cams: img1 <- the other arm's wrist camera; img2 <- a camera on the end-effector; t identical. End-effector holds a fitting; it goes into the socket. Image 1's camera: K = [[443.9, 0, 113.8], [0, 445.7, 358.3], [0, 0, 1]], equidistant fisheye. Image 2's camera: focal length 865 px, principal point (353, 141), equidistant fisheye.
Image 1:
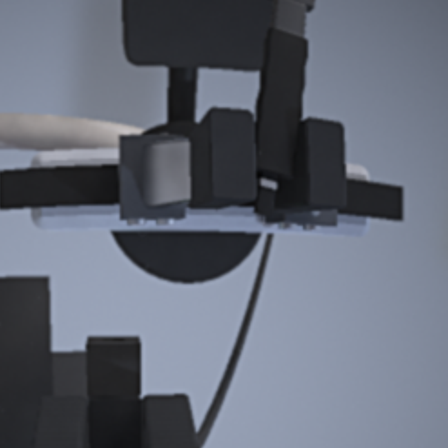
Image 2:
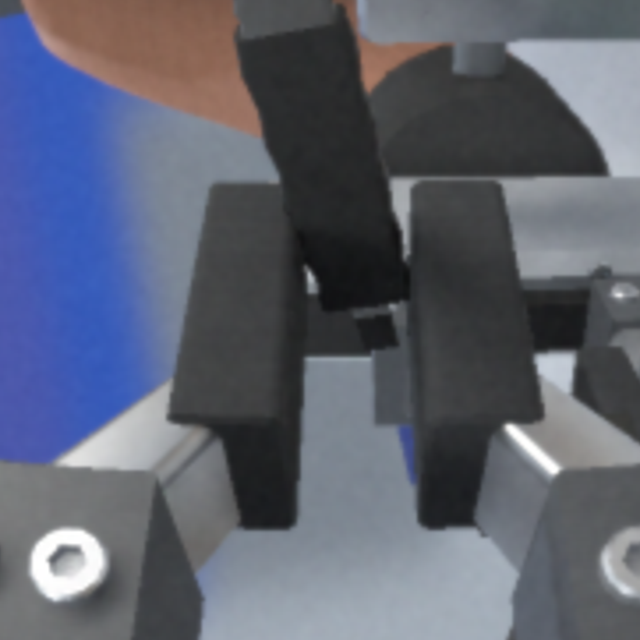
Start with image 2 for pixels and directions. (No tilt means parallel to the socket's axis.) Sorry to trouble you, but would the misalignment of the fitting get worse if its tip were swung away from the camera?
Yes
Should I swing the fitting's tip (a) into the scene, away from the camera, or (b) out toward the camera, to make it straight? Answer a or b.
b
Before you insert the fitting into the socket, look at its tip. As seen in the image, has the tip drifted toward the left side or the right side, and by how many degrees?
The right side, 10 degrees
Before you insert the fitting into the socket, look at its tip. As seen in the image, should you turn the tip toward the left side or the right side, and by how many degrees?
The left side, 10 degrees
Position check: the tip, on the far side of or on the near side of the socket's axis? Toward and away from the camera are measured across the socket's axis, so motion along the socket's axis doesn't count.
Near side
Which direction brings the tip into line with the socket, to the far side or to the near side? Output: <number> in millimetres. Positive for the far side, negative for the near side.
+11
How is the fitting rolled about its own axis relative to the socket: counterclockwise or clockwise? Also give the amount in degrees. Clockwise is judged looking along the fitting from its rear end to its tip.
Hard to tell from this view: somewhere between 23 degrees clockwise and 12 degrees counterclockwise. I'd look again from closer, or from another side.
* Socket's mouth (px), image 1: (113, 339)
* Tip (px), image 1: (262, 215)
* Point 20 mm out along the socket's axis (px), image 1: (111, 234)
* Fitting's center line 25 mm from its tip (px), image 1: (279, 101)
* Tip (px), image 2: (382, 347)
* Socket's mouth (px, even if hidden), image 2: (600, 435)
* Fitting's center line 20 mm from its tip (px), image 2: (345, 217)
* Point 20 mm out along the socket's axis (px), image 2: (633, 343)
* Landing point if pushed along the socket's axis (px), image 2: (379, 462)
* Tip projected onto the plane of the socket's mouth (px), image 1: (259, 335)
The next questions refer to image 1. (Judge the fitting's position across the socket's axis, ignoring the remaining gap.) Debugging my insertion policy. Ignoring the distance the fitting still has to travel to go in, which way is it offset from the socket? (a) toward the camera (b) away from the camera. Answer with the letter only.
b
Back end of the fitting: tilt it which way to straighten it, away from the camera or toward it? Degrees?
Toward the camera, 3°
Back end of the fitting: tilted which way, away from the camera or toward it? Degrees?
Away from the camera, 3°
